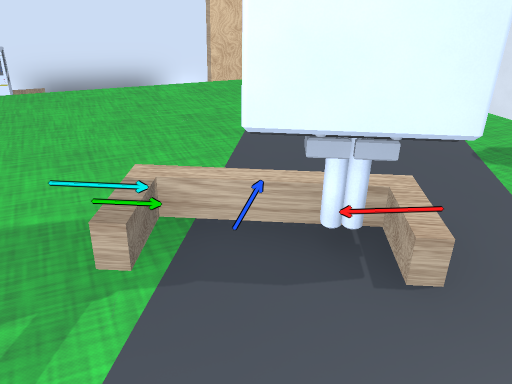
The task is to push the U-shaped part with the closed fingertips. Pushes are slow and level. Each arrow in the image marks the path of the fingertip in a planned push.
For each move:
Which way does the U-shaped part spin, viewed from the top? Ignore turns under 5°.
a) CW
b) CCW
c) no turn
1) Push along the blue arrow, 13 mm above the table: a
